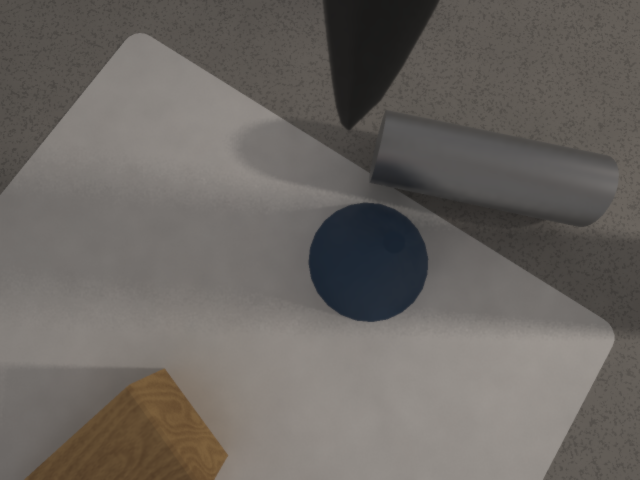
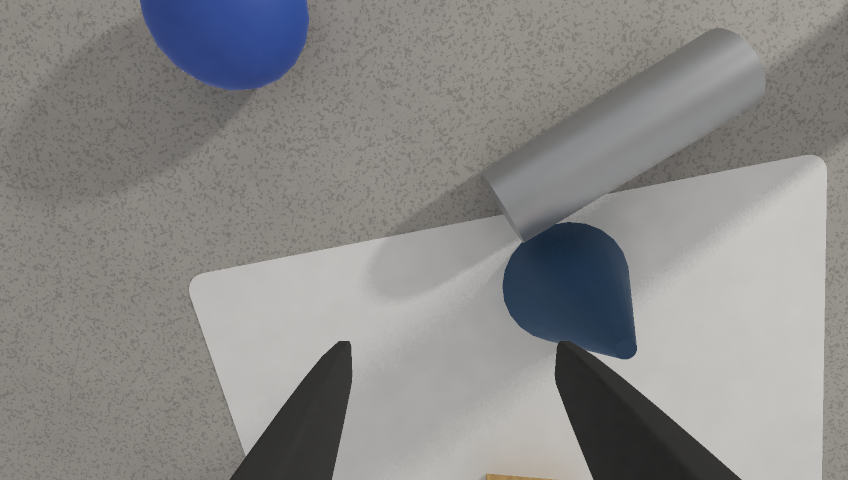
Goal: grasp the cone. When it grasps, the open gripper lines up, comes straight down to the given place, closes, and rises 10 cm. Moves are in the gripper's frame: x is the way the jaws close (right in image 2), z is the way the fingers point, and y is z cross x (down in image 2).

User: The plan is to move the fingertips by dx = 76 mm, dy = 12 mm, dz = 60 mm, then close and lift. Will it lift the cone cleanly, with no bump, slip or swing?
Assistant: Yes.
